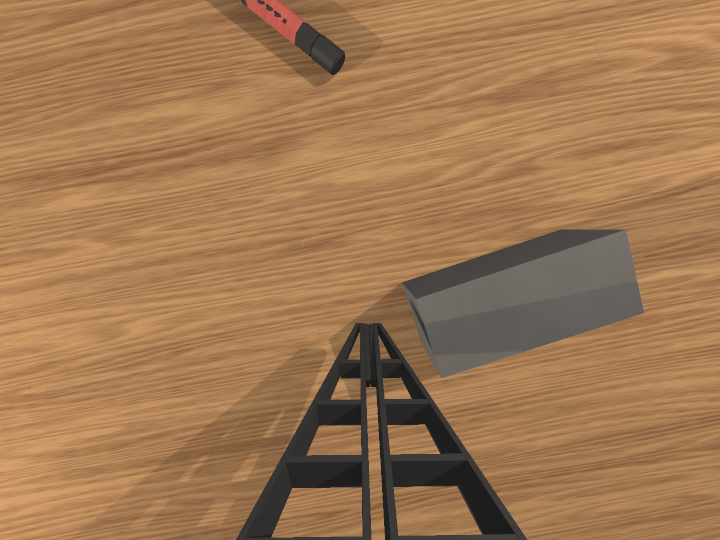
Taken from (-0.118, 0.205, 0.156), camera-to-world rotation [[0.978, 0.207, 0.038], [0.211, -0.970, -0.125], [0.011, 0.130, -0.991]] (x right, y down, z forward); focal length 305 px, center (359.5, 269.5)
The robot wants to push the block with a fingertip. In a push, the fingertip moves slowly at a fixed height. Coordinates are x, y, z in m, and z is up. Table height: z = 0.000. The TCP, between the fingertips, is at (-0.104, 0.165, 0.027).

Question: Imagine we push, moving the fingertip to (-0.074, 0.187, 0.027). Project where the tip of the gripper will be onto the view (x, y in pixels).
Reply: (447, 292)

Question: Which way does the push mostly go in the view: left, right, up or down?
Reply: right

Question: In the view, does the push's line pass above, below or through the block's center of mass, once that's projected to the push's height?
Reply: Above it

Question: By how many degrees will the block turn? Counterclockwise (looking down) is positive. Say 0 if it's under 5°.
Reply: -7

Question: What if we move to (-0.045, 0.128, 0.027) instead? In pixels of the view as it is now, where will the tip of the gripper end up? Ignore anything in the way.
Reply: (477, 428)

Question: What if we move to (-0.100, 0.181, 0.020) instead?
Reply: (385, 290)

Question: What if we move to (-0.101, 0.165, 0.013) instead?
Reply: (373, 319)
